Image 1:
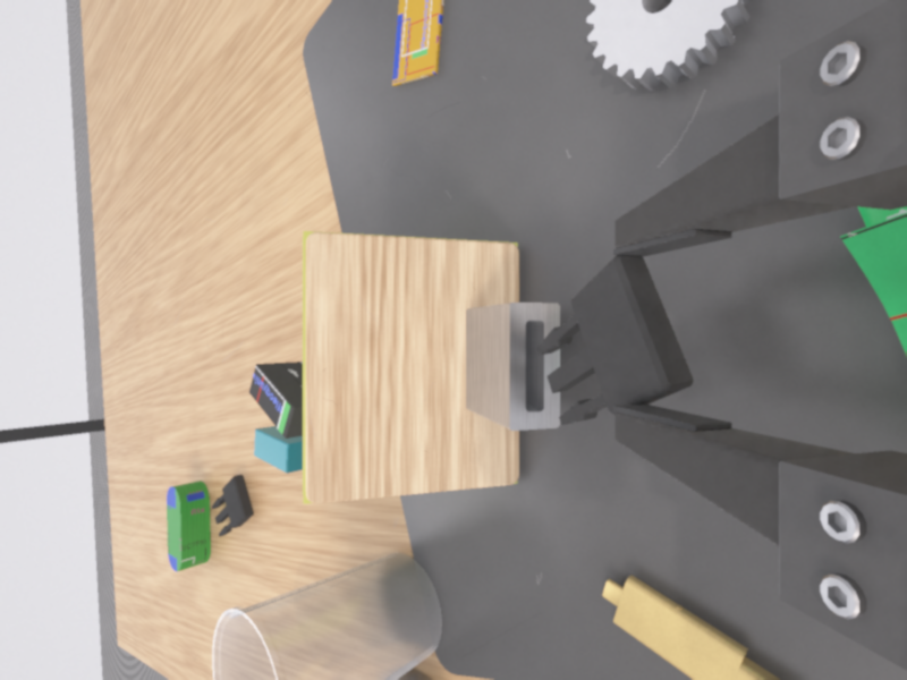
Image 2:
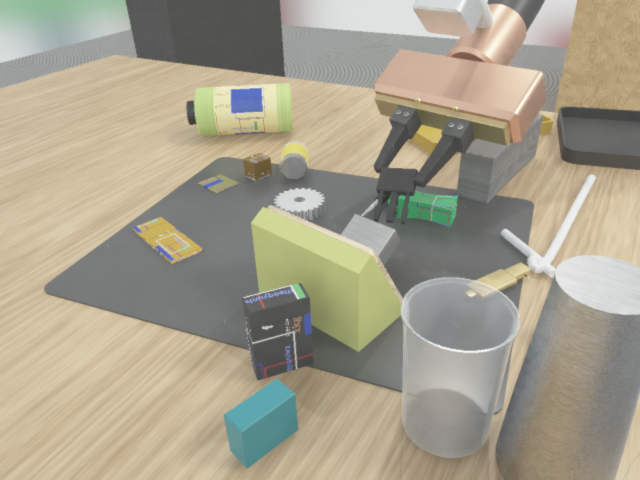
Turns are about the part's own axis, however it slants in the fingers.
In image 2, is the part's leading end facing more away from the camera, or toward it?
toward
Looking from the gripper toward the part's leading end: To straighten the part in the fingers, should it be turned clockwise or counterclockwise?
clockwise
